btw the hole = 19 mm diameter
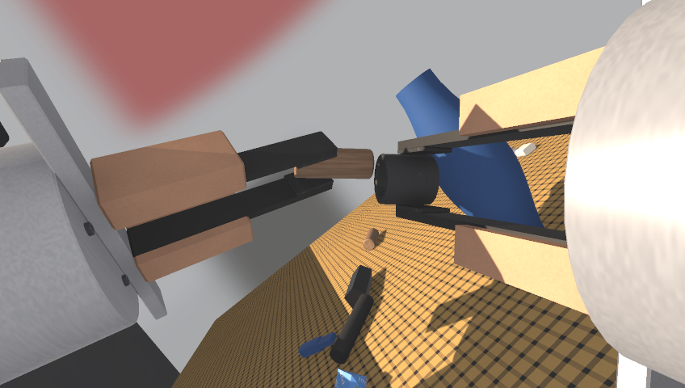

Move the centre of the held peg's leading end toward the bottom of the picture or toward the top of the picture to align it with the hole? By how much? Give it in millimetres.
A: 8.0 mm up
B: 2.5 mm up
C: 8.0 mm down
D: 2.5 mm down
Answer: C
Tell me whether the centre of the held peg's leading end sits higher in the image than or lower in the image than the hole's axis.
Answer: Higher
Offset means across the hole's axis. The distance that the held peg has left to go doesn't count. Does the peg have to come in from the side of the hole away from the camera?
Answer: Yes
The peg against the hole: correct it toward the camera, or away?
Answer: toward the camera
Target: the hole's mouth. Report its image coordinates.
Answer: [380, 179]
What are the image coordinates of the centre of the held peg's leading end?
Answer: [370, 164]
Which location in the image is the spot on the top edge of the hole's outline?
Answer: [380, 160]
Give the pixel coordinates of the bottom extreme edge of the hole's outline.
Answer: [379, 197]
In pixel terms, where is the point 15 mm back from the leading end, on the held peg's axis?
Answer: [344, 163]
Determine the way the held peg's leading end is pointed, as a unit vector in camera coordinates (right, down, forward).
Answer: [0.99, 0.01, 0.16]
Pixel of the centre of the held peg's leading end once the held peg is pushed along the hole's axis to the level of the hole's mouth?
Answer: [373, 164]
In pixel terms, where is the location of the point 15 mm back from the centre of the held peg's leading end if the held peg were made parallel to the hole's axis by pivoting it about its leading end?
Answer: [344, 163]
